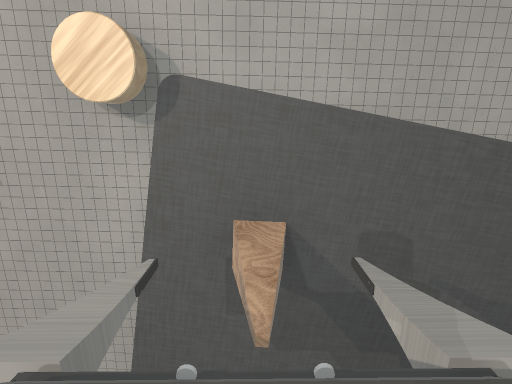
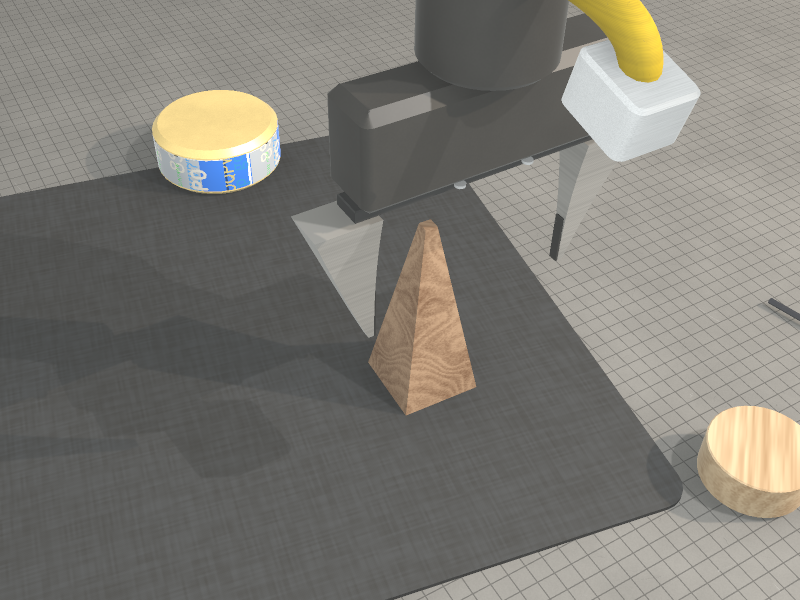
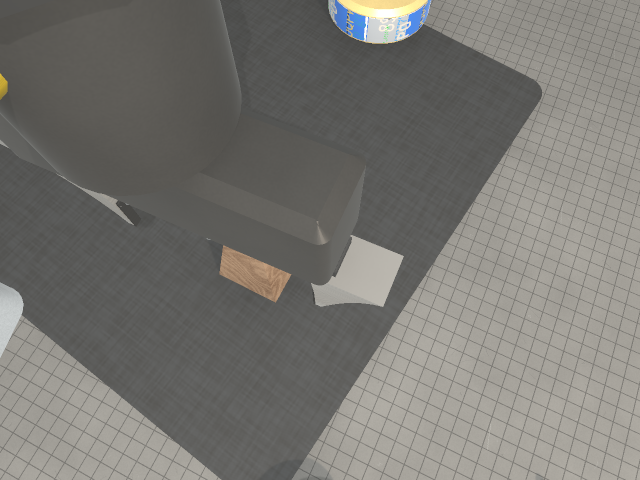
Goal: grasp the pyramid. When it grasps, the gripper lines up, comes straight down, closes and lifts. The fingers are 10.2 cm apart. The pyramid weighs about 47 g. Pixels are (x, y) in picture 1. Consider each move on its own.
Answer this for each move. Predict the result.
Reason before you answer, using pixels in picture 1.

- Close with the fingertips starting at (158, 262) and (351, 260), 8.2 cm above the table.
Way in: clear.
Between the pads: nothing. They close 2.0 cm to the side of it.
Answer: The fingers miss it, and close on air.

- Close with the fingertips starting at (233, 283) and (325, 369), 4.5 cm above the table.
Way in: clear.
The fingers overlap it by 1.3 cm from their tips.
They only catch its edge, so the first finger pushes it aside.
Answer: A finger catches its edge, and pushes it aside.

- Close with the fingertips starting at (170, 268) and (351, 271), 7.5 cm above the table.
Way in: clear.
Between the pads: nothing. They close 1.0 cm to the side of it.
Answer: The fingers miss it, and close on air.

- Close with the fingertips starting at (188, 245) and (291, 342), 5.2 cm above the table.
Way in: clear.
The fingers overlap it by 1.0 cm from their tips.
They only catch its edge, so the first finger pushes it aside.
Answer: A finger catches its edge, and pushes it aside.

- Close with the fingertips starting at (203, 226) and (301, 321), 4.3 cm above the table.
Way in: clear.
The fingers overlap it by 6.1 cm from their tips.
They meet a corner or a slope.
That's too steep for friction to hold.
Answer: It slips out as the fingers close.
